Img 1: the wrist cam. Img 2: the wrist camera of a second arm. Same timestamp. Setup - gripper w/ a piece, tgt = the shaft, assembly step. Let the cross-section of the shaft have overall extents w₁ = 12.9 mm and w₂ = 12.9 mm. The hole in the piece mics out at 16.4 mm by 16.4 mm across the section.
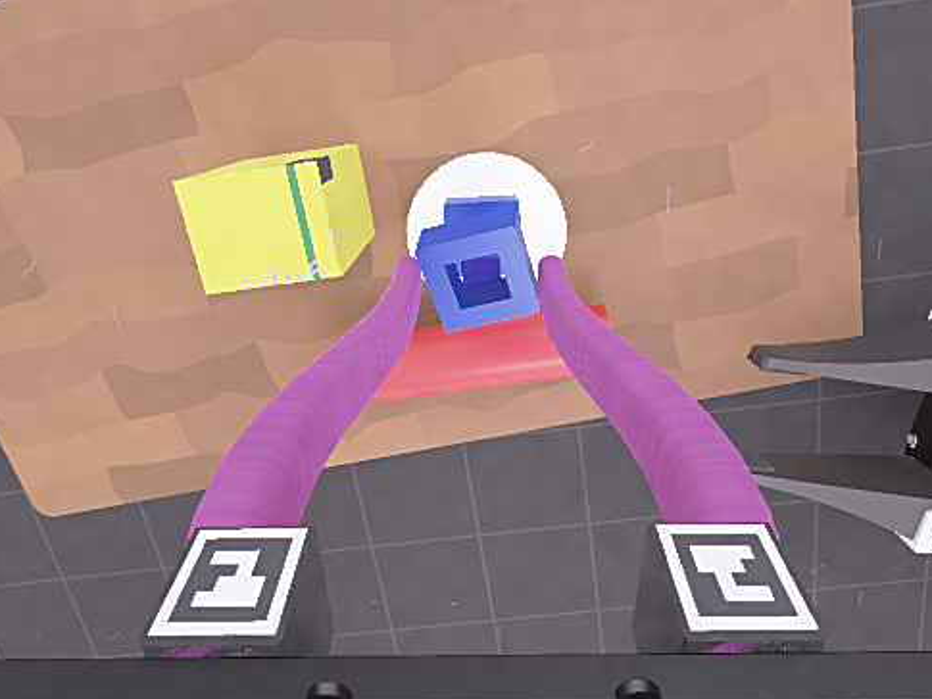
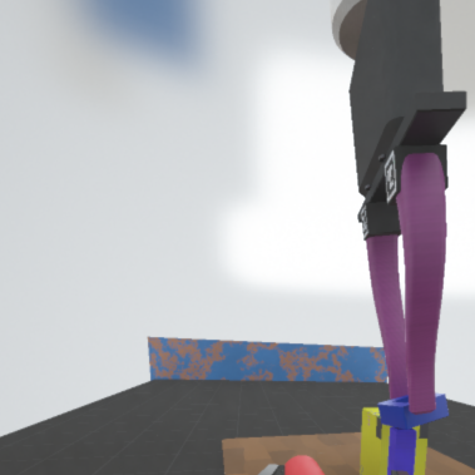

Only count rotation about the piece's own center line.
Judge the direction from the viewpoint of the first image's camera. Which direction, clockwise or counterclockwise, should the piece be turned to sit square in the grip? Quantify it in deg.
16° clockwise
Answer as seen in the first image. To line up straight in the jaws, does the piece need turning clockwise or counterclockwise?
Clockwise
